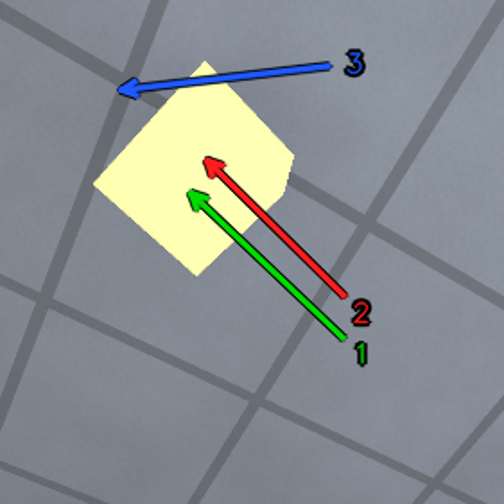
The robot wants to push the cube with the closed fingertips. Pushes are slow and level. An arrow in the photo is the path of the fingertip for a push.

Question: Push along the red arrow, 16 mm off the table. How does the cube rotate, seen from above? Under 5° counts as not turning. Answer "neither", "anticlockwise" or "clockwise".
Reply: anticlockwise
